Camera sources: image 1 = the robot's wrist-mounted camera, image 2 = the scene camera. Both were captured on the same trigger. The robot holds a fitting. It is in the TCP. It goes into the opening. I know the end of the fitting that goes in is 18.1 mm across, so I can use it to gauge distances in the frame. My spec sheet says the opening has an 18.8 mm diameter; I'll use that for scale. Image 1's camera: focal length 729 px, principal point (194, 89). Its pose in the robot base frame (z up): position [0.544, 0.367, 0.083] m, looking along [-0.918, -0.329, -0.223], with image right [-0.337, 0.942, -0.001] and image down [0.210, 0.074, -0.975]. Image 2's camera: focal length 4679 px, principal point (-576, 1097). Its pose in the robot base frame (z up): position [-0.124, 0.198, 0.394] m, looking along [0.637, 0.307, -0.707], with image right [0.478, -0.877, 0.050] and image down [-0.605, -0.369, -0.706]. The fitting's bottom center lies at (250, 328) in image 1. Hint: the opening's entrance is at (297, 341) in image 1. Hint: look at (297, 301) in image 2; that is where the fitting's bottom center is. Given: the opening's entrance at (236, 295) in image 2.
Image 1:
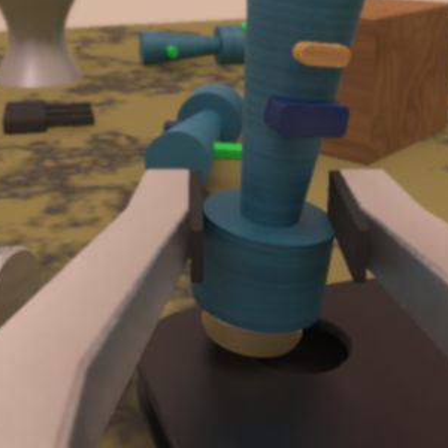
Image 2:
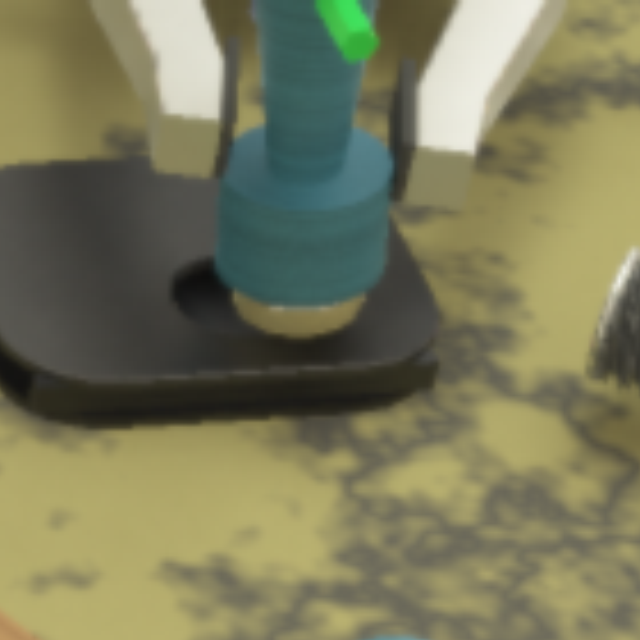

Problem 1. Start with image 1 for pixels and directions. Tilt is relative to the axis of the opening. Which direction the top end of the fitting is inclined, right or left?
It is inclined to the right.
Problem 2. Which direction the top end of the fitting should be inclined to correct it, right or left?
It should be inclined to the left.
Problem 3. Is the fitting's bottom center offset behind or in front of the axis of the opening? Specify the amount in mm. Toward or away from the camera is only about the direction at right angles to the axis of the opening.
0.6 mm behind
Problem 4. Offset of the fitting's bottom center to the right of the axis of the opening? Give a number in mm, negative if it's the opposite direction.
-8.5
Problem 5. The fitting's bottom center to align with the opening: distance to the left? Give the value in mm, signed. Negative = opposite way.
-8.5
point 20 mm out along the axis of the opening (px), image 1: (300, 239)
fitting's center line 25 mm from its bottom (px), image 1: (271, 201)
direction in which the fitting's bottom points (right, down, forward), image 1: [-0.13, 0.96, 0.23]
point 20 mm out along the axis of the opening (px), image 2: (261, 177)
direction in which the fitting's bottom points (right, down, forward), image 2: [0.08, 0.73, 0.68]
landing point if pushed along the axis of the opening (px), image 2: (295, 310)
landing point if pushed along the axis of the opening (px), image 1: (250, 336)
